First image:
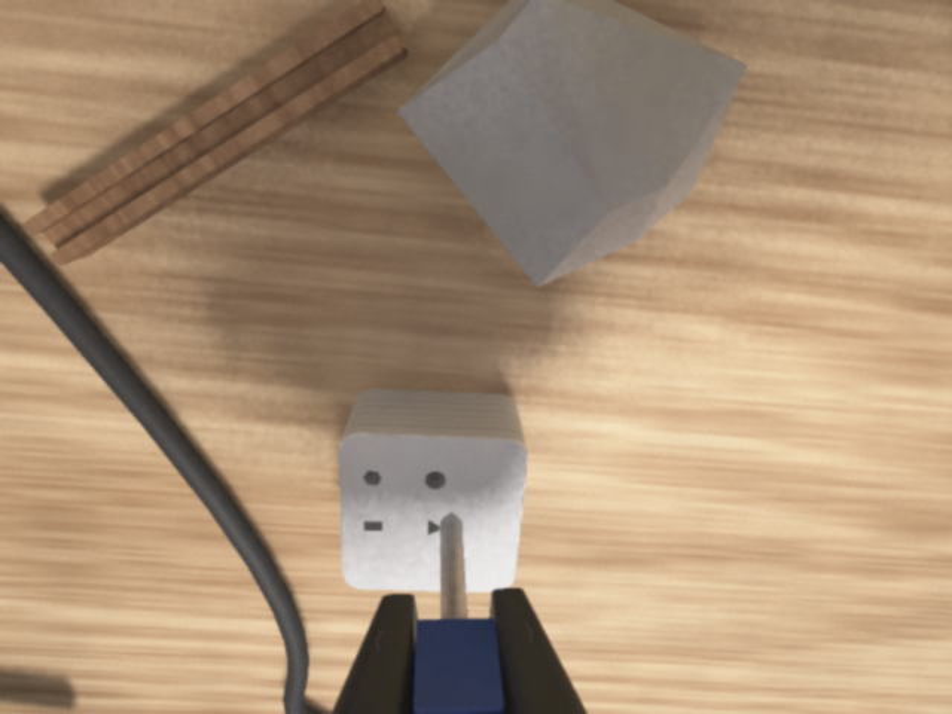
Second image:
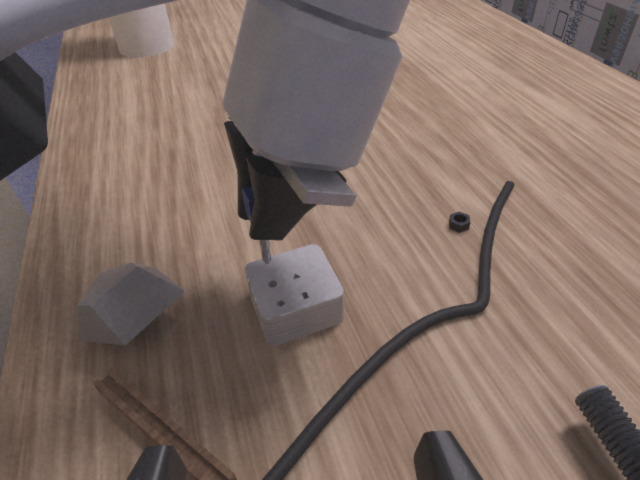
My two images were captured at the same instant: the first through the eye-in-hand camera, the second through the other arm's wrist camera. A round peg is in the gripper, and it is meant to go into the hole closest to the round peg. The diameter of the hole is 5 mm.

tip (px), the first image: (450, 515)
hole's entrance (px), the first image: (435, 480)
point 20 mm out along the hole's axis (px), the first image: (432, 537)
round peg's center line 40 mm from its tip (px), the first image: (456, 692)
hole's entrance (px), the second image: (272, 283)
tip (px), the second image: (267, 263)
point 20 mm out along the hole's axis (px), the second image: (268, 258)
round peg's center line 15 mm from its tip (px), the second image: (264, 242)
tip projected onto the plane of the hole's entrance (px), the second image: (270, 279)
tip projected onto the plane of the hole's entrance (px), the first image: (451, 480)

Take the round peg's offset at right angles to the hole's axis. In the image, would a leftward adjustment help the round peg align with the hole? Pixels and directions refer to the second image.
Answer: No

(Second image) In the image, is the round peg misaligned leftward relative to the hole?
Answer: Yes

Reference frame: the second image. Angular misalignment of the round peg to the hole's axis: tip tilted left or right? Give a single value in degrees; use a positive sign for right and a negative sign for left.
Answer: -2

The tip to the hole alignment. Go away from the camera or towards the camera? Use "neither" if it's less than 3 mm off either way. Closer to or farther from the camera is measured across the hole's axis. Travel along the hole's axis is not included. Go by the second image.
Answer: towards

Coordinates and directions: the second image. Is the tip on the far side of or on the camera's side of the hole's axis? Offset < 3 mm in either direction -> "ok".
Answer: far side

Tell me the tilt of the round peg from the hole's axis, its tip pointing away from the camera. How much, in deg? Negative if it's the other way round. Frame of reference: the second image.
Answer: -2

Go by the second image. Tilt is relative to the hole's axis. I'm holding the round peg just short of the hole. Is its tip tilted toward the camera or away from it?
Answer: Toward the camera.
